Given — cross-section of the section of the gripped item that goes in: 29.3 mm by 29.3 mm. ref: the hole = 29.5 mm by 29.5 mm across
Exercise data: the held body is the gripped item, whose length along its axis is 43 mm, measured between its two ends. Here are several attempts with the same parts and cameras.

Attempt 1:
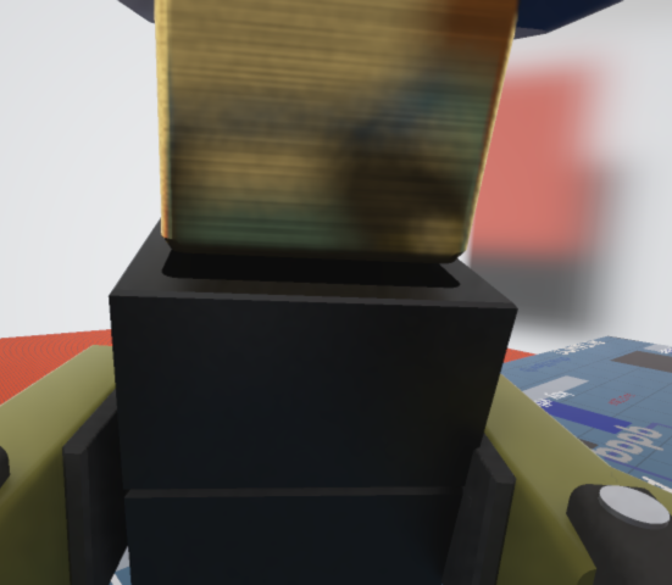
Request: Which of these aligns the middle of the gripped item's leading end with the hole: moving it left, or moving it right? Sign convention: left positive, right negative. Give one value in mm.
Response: 0.0
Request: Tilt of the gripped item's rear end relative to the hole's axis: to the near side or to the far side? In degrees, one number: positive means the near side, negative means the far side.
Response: 0

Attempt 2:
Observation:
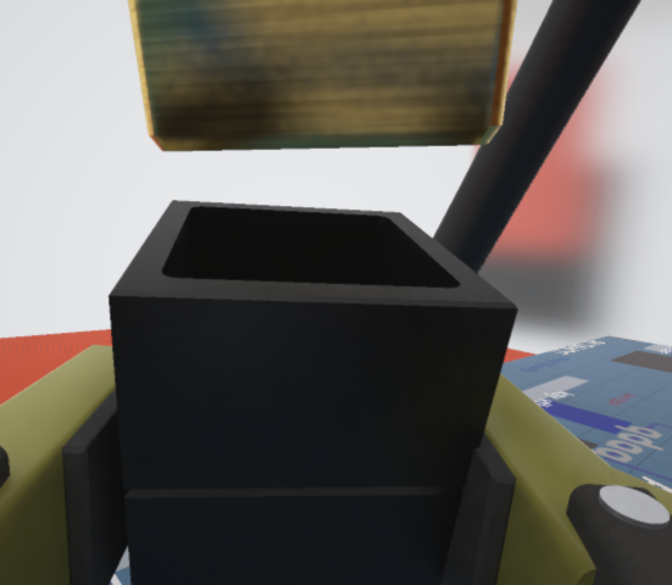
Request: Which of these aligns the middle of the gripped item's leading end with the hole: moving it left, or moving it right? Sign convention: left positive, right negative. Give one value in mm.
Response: 2.2
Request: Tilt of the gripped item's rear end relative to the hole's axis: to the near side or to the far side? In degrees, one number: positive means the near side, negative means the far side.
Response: 1

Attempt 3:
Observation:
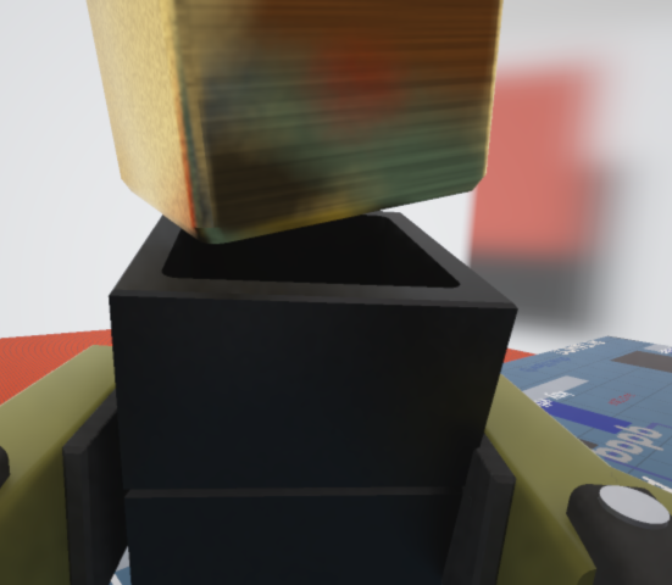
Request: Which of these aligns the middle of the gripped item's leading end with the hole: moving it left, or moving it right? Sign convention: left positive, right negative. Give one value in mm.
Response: -2.2
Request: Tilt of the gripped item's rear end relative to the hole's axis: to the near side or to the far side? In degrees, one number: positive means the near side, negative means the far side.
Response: 1

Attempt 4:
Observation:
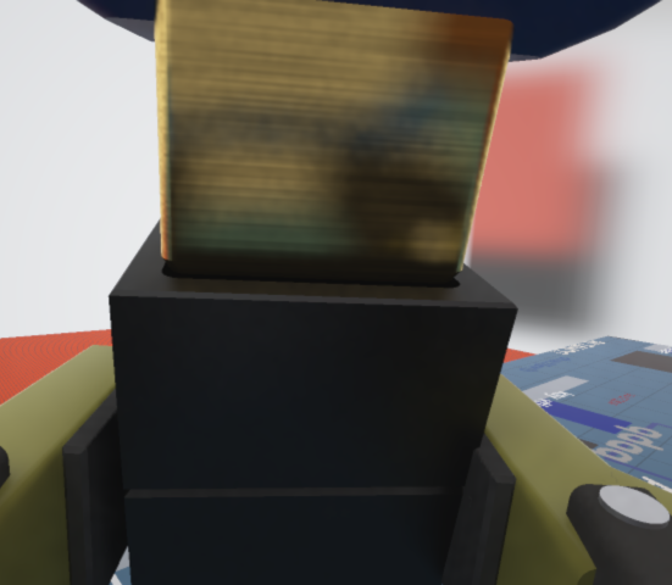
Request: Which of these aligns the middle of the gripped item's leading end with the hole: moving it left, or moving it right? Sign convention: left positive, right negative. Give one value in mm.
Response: 0.0
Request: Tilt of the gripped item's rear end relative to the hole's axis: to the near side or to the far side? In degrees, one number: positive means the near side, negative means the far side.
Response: 0

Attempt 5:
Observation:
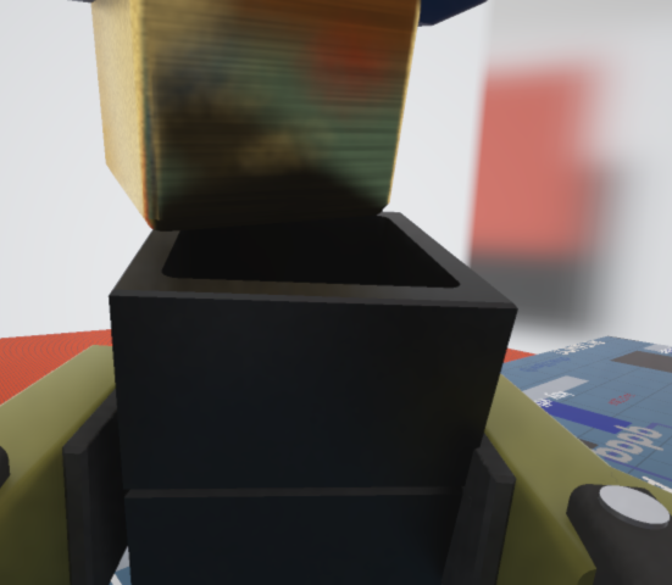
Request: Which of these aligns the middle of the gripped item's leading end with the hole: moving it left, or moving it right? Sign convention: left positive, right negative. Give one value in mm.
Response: -8.5
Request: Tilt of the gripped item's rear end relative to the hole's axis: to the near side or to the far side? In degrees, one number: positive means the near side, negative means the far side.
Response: 3

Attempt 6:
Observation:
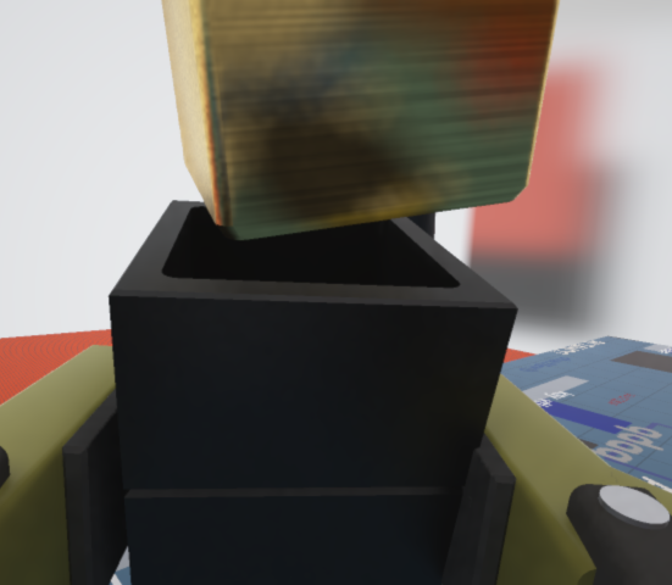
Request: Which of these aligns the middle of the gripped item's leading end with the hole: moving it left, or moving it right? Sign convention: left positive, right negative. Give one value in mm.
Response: 2.7
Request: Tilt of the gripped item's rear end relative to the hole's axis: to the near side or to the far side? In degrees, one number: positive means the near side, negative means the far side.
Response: 4
